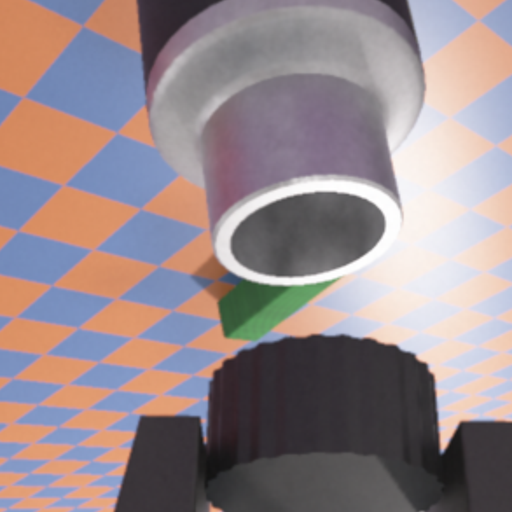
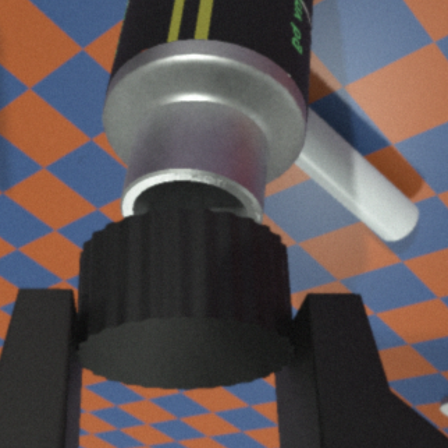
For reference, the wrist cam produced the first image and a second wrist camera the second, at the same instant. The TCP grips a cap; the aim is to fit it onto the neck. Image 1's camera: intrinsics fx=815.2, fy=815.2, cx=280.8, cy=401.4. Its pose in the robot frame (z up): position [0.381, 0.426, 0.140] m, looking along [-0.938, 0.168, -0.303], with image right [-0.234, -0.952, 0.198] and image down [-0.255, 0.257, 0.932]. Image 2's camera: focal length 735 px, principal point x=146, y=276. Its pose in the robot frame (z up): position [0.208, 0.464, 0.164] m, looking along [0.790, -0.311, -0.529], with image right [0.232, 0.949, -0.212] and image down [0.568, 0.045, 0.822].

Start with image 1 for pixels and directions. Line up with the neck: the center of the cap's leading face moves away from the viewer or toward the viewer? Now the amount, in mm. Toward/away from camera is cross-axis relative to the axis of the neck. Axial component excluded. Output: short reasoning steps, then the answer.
Image 1: leading end at x=321, y=390, neck at x=308, y=238
Image 2: leading end at x=183, y=260, neck at x=190, y=216
Let g be the gap along the axis, d the offset away from image 1's camera, and s the offset to the right in image 1
s ≈ -1.4 mm
In image 1 it looks 18.3 mm out along the axis: 0.86 g + 0.52 d = 18.3
In image 2 it looks 5.9 mm out along the axis: 0.82 g - 0.57 d + 0.08 s = 5.9
Solving: g = 14.8 mm, d = 10.7 mm
So: 10.7 mm toward
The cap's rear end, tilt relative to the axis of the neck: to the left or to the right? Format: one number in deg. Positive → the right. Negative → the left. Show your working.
Leading end at x=321, y=390
10 mm back along its center line: x=322, y=466
If it were straight, that would be at x=334, y=468
The difference has a component of 10.9 px to the left
At about 8.48 px/mm, that's 10.9 / 8.48 = 1.3 mm
Its rear end leans asin(1.3 / 10) = 7° that way, so its leading end points to the right
So: -7
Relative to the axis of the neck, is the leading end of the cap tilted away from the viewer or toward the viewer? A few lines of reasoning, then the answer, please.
Leading end at x=321, y=390
10 mm back along its center line: x=322, y=466
If it were straight, that would be at x=334, y=468
The difference has a component of 2.2 px toward the viewer
At about 2.24 px/mm, that's 2.2 / 2.24 = 1.0 mm
Its rear end leans asin(1.0 / 10) = 6° that way, so its leading end points away from the viewer
So: Away
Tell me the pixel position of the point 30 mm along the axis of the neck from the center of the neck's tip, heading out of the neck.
x=349, y=486
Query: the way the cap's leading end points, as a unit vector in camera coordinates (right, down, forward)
[0.01, -0.90, 0.43]
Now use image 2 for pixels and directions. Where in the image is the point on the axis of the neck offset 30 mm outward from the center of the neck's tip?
x=165, y=396
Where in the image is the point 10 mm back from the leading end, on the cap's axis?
x=184, y=330
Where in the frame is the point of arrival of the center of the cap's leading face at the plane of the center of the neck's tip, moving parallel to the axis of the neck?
x=195, y=173
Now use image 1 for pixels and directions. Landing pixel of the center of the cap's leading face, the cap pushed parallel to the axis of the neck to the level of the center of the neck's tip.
x=304, y=283
